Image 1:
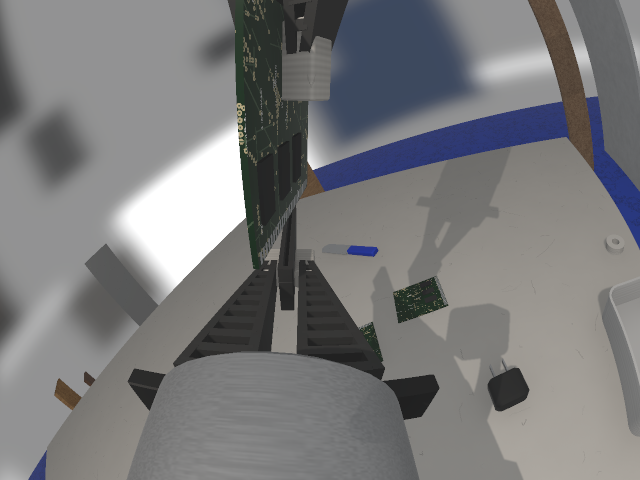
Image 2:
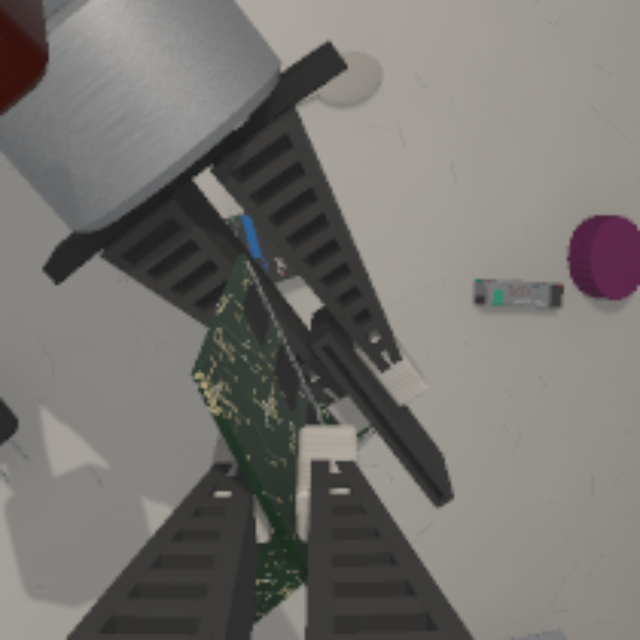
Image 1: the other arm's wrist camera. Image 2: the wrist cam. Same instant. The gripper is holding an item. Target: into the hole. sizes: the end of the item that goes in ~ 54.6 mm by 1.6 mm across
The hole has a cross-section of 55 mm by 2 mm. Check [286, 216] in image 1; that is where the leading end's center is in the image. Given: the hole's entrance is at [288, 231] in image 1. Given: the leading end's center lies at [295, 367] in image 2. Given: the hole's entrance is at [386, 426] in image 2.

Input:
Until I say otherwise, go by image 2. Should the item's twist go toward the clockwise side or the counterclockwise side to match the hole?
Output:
counterclockwise
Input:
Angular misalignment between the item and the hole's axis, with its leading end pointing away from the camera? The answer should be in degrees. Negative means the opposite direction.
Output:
+1
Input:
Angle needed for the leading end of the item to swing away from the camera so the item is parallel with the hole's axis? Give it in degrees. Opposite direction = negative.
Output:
-1
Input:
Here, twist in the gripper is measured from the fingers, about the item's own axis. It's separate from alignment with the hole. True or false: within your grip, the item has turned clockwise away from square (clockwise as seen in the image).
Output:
False
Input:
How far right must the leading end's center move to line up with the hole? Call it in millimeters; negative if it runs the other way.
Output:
+20
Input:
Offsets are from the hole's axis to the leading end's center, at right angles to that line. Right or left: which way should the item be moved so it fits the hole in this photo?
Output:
right
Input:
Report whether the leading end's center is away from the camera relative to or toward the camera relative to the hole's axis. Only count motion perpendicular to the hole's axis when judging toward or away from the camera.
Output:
toward
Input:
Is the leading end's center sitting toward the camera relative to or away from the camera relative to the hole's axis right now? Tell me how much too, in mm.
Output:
toward, 29 mm
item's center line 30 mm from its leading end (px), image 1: [284, 122]
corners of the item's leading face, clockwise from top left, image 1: [302, 186], [306, 186], [260, 268], [254, 267]
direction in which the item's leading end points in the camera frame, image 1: [-0.02, 0.83, 0.56]
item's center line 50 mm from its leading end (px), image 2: [284, 488]
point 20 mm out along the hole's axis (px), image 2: [392, 465]
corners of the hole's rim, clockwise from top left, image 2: [321, 349], [328, 344], [444, 496], [438, 500]
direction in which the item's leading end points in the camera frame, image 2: [-0.03, -0.45, 0.89]
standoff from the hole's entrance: 26 mm
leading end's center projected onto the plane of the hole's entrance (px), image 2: [298, 325]
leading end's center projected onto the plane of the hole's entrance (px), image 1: [289, 279]
